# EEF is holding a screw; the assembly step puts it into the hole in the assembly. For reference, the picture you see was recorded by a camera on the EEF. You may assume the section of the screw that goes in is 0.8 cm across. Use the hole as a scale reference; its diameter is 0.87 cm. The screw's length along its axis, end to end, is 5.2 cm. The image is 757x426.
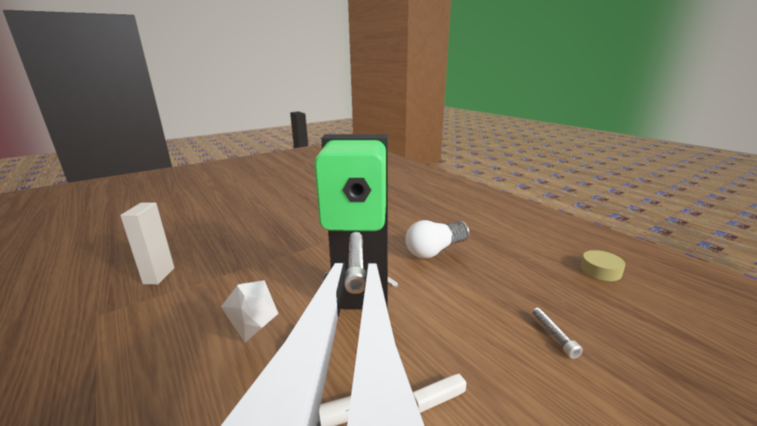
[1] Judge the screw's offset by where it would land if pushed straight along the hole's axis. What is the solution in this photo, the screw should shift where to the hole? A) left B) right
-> A
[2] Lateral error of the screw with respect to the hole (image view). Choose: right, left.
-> Right
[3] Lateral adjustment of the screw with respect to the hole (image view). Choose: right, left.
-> Left
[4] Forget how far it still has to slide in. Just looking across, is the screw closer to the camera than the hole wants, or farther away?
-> farther away
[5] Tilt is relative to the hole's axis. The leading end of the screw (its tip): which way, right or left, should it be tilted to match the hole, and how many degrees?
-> Right, 5°
